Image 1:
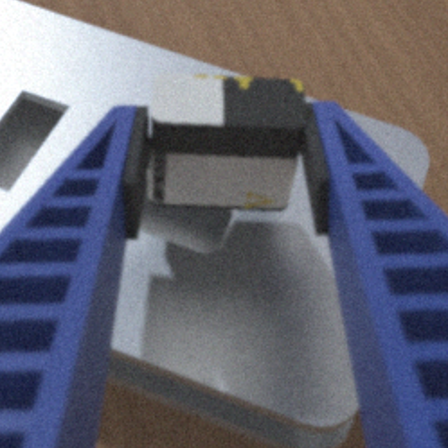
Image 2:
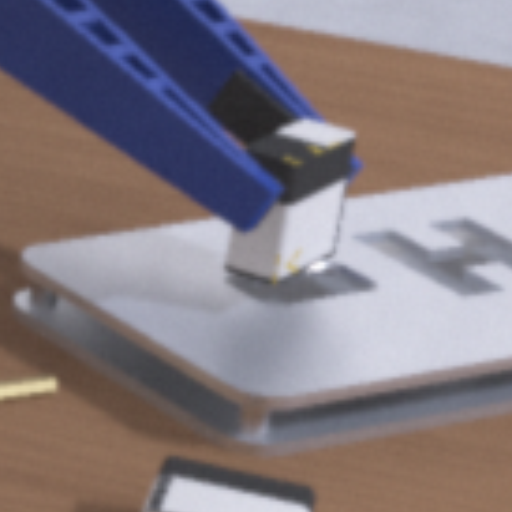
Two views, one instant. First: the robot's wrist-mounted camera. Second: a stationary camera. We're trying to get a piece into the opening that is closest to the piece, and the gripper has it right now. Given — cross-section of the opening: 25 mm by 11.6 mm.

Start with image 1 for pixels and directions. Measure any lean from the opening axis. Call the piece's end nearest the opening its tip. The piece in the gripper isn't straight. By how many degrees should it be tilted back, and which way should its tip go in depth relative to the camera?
2°, tip toward the camera
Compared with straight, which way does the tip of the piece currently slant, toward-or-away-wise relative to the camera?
Away from the camera
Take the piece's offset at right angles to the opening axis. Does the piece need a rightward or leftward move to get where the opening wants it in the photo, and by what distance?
Leftward, 10 mm
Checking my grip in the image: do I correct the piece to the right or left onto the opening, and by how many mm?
Left, 10 mm
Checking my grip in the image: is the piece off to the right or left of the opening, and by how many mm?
Right, 10 mm
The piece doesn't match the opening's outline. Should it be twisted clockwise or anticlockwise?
clockwise
